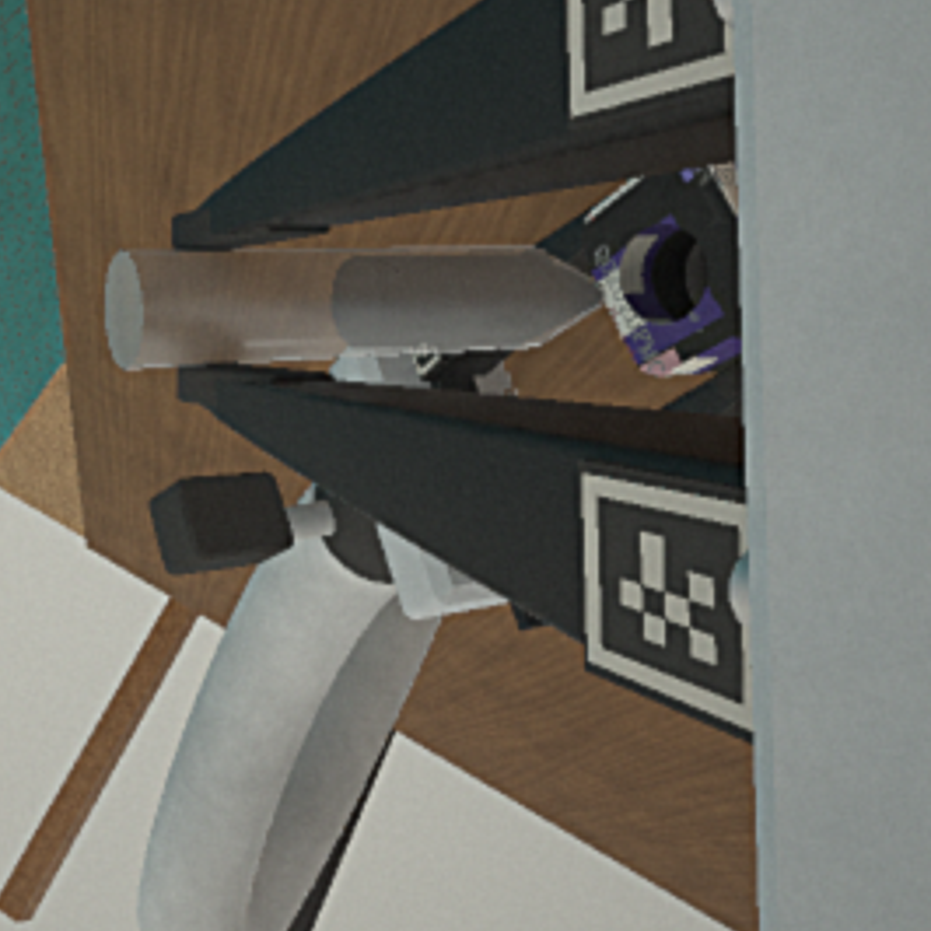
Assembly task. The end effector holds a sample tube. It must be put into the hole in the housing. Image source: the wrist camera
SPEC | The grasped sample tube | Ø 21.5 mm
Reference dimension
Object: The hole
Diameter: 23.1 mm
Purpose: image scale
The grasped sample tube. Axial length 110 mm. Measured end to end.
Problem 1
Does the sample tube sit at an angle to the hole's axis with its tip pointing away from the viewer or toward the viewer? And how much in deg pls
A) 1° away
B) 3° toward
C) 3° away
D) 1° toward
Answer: B

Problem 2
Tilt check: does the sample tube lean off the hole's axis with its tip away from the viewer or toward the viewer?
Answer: toward

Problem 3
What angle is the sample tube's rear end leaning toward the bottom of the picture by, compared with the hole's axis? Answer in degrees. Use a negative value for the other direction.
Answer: 1

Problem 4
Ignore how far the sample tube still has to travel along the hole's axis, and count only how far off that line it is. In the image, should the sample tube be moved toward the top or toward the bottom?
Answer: Top

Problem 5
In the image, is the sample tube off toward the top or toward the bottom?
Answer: Bottom
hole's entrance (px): (661, 274)
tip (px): (597, 294)
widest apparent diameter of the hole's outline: 100 px
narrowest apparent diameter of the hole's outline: 88 px
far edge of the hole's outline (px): (619, 275)
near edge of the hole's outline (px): (708, 273)
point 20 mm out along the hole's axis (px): (596, 274)
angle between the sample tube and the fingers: 90°
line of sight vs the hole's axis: 39°
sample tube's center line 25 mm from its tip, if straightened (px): (508, 295)
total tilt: 3°
